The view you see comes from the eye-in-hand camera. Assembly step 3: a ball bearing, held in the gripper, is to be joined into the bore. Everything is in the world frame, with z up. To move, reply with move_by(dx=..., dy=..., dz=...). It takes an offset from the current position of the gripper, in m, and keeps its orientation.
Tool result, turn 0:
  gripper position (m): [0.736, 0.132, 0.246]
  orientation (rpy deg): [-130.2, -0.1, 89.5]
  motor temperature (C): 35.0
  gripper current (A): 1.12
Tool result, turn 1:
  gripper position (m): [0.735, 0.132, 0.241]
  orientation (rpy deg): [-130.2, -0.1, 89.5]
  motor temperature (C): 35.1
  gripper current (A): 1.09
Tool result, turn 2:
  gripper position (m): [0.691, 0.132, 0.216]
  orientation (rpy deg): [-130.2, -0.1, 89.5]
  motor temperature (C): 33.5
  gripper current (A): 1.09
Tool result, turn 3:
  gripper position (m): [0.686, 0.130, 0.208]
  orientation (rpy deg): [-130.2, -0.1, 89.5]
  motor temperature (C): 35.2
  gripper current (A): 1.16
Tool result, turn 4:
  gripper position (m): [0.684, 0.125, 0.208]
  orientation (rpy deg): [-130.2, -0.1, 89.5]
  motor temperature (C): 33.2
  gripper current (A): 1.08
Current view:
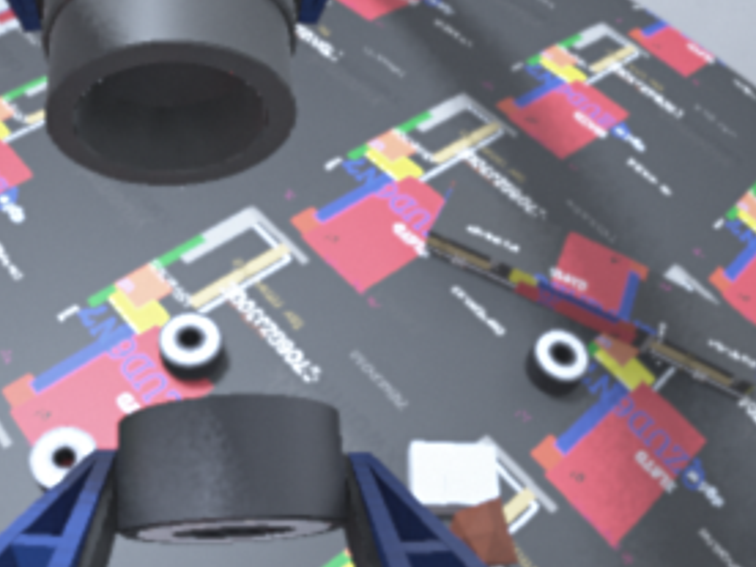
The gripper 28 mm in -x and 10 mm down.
move_by(dx=-0.028, dy=0.000, dz=-0.010)

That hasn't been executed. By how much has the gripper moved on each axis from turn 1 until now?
[-0.051, -0.007, -0.033]
